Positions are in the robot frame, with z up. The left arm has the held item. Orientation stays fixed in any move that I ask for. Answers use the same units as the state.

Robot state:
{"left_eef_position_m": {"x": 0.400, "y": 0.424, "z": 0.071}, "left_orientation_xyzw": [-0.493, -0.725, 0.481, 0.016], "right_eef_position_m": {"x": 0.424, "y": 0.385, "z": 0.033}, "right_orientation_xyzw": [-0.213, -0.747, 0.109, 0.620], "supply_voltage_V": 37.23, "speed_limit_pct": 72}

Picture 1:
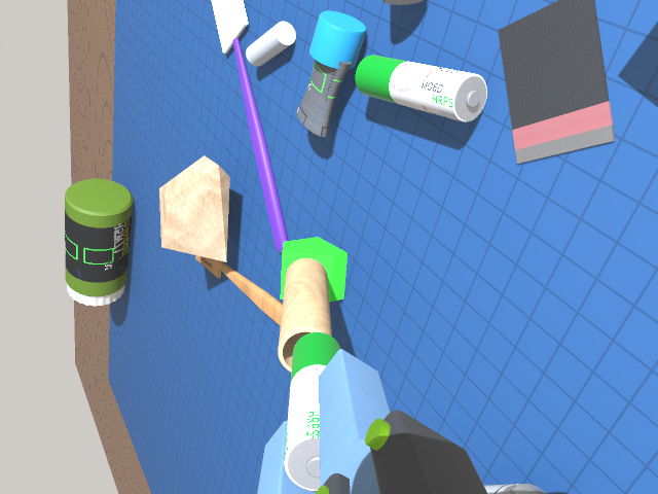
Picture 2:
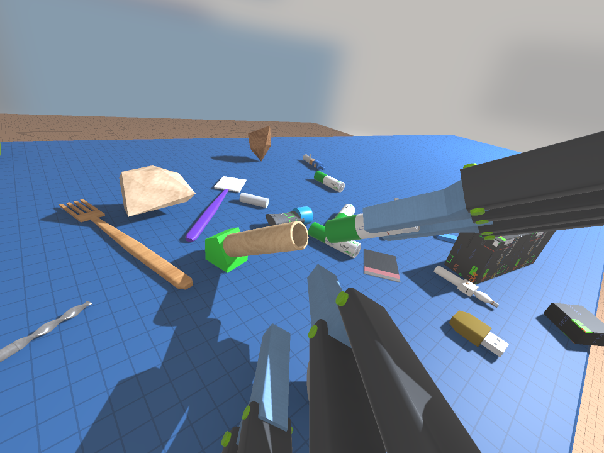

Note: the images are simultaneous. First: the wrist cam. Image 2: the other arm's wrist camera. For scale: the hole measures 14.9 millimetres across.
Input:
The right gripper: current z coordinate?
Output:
0.033 m
